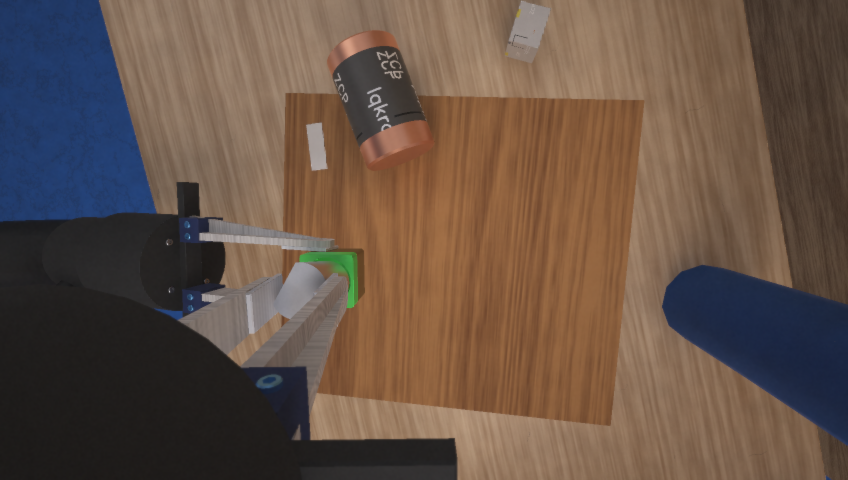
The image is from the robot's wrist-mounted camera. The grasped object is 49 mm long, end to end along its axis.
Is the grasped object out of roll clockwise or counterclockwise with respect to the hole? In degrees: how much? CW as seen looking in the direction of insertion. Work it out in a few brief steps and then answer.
Across its leading end, its midline runs from (316, 302) to (337, 263)
Matched to the hole, that would run from (326, 305) to (327, 260)
So it's rolled about 28° clockwise
Answer: 28° clockwise
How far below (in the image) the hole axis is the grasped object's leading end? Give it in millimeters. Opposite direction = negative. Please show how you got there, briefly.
Leading end at (327, 283), hole at (326, 281)
Gap along the axis ≈ 9.4 mm
Pushed straight in, it lands at (331, 279)
Its miss has a component of 1.8 px up in the image
Scale that way ≈ 1.64 px/mm
Offset = 1.8 / 1.64 = 1.1 mm
Answer: -1.1
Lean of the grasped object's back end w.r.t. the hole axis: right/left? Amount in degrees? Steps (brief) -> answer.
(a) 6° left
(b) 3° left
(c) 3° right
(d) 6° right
Leading end at (327, 283)
30 mm back along its center line: (311, 287)
If it were straight, that would be at (308, 295)
The difference has a component of 2.8 px right
At about 2.0 px/mm, that's 2.8 / 2.0 = 1.4 mm
Its back end leans asin(1.4 / 30) = 3° that way, so its leading end points left
Answer: c
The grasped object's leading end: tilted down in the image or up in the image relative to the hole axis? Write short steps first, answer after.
Leading end at (327, 283)
30 mm back along its center line: (311, 287)
If it were straight, that would be at (308, 295)
The difference has a component of 8.1 px up in the image
At about 1.99 px/mm, that's 8.1 / 1.99 = 4.1 mm
Its back end leans asin(4.1 / 30) = 8° that way, so its leading end points down in the image
Answer: down
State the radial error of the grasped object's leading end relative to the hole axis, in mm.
3.4
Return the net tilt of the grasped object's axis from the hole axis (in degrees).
8
